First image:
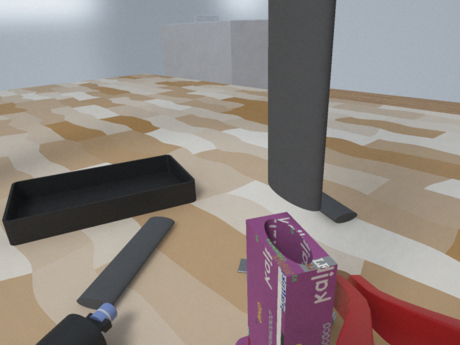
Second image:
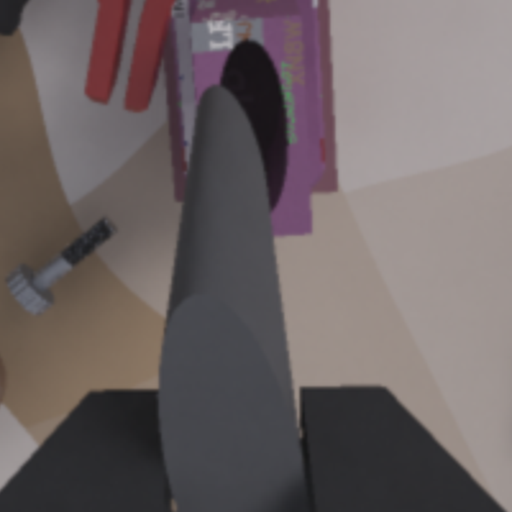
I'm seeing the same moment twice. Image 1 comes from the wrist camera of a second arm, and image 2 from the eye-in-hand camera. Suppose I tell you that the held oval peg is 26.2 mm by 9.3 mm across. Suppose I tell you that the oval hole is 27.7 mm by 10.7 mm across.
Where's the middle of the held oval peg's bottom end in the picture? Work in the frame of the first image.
(292, 193)
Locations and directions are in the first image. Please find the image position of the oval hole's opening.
(286, 239)
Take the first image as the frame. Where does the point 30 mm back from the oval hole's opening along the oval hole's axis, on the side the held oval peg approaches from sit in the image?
(289, 152)
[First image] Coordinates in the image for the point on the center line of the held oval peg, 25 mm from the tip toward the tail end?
(294, 117)
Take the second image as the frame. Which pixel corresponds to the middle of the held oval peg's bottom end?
(231, 175)
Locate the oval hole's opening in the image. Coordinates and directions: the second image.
(252, 130)
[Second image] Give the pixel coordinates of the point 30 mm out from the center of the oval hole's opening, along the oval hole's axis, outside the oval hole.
(253, 171)
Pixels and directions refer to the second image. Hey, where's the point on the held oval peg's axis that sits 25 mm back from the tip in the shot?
(232, 212)
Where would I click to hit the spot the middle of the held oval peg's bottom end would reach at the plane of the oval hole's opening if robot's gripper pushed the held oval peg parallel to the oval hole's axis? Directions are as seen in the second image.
(232, 155)
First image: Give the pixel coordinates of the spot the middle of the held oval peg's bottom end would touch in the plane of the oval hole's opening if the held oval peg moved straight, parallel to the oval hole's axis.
(290, 232)
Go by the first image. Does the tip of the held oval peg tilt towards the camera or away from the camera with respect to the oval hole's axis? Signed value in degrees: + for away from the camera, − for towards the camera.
+1
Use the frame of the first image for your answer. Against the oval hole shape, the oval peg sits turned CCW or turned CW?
CCW
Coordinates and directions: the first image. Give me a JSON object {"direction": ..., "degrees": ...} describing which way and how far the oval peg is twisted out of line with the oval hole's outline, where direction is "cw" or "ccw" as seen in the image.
{"direction": "ccw", "degrees": 8}
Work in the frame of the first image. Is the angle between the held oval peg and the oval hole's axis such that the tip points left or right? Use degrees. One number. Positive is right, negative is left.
0
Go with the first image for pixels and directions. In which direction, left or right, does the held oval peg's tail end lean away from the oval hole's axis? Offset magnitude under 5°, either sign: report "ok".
ok
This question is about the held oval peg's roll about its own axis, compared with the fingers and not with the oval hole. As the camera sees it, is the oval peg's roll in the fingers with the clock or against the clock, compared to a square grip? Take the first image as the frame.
against the clock
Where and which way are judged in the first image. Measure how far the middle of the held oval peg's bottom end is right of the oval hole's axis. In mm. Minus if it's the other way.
+1
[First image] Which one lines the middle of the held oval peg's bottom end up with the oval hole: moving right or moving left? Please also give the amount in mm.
1 mm left
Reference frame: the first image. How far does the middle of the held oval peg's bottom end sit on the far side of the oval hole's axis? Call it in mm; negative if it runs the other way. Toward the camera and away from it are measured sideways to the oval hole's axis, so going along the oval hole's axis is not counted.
+5
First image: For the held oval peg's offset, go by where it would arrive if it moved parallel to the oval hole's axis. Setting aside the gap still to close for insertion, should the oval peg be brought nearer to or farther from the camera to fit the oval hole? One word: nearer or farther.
nearer
